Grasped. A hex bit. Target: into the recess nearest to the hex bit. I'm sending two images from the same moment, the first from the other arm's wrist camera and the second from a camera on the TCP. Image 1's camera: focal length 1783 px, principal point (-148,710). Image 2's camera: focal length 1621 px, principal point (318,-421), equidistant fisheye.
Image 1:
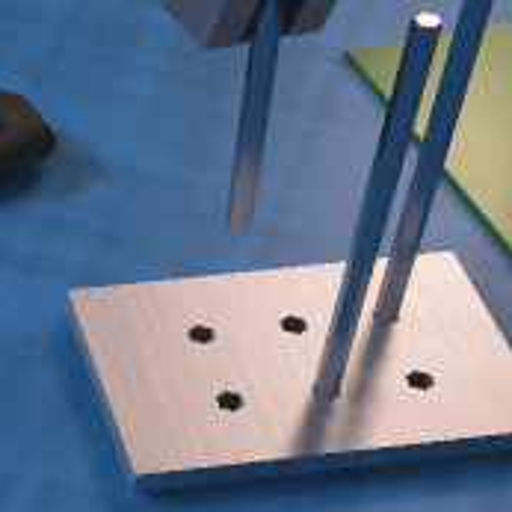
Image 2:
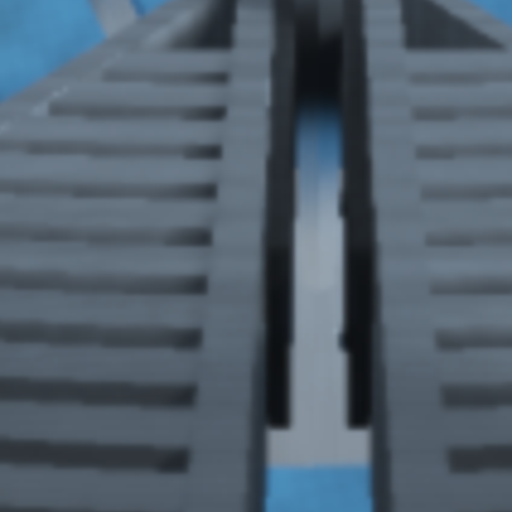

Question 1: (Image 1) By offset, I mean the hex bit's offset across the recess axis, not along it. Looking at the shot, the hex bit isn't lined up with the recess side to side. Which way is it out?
Right

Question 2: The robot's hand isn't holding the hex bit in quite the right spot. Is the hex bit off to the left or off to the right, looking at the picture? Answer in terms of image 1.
It's off to the right.

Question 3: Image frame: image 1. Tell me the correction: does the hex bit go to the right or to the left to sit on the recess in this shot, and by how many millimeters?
To the left, 1.9 millimeters

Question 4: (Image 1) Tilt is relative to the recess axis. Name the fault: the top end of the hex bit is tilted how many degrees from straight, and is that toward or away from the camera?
8 degrees toward the camera

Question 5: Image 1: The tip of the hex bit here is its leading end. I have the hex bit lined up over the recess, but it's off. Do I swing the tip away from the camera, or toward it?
Toward the camera.

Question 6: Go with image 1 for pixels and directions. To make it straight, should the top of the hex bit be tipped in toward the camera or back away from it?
It should be tipped 8 degrees back away from the camera.

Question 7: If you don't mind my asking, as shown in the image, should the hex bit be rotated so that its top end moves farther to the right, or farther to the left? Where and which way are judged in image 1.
Its top end should move 3° farther to the right.

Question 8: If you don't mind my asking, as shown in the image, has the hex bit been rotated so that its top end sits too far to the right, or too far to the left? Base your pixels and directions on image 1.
Its top end sits 3° too far to the left.
